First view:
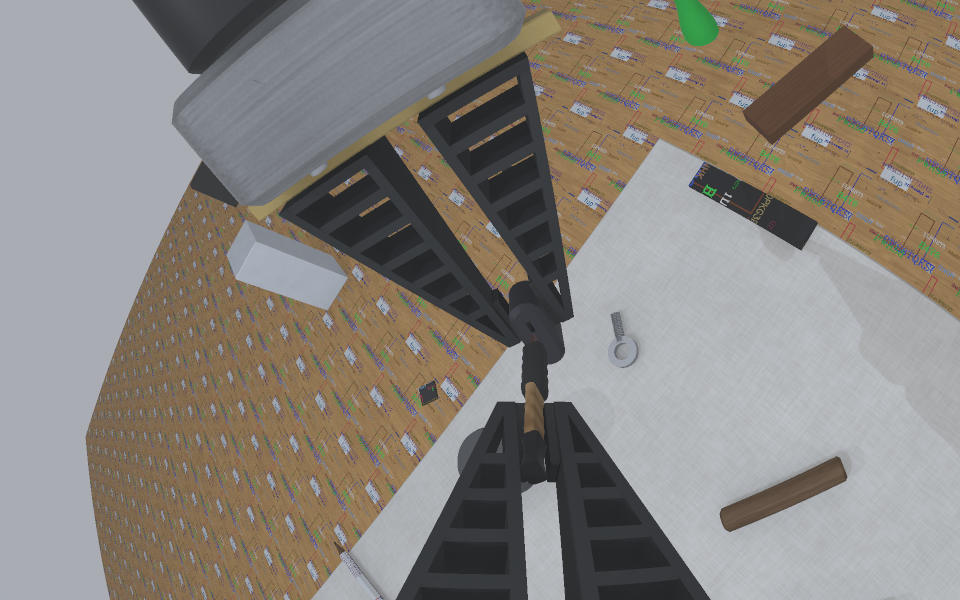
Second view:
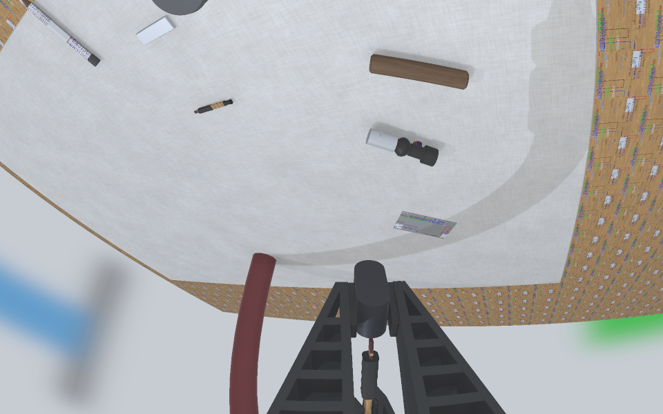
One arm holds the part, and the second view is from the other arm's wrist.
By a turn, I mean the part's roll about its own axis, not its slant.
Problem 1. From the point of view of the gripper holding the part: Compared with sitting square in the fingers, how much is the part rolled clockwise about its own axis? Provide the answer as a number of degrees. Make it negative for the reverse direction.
-28
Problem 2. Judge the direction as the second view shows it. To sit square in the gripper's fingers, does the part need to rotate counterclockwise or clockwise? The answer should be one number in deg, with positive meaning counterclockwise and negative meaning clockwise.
+28
